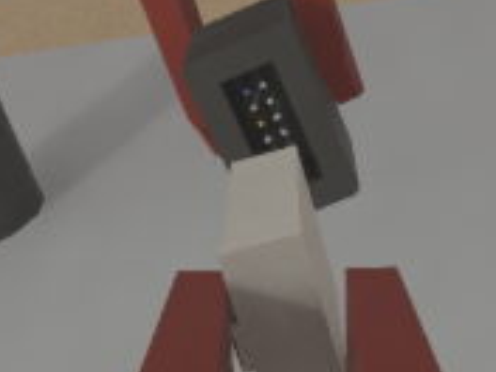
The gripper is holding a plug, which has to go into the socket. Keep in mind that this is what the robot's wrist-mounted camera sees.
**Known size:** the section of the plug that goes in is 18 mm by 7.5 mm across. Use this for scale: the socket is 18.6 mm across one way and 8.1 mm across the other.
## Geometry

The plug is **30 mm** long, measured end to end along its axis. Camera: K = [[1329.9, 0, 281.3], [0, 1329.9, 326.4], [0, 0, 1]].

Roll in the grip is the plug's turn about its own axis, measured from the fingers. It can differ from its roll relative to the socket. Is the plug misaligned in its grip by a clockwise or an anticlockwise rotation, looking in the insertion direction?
Anticlockwise

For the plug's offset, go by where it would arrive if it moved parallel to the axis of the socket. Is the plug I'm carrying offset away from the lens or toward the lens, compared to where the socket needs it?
It's offset toward the lens.

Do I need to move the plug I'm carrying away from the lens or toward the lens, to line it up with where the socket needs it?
I need to move it away from the lens.

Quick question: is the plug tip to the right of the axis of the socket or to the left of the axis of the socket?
right

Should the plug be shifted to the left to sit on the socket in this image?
Yes

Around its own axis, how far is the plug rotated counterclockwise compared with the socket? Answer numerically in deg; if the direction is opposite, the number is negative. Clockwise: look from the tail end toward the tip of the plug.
-8

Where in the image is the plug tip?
(285, 226)

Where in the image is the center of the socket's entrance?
(272, 131)

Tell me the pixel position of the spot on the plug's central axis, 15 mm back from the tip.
(286, 277)

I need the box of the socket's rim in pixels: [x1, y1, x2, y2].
[219, 60, 323, 198]

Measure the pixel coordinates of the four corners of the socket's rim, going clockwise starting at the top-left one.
(219, 83), (272, 60), (323, 177), (272, 198)

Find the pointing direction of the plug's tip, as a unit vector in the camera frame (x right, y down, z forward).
[-0.01, -0.42, 0.91]

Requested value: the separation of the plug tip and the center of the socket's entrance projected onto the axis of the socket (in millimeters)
40.8

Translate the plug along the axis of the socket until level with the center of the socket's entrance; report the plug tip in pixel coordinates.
(282, 125)

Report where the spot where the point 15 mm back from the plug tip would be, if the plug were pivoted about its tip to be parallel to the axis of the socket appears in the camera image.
(286, 277)
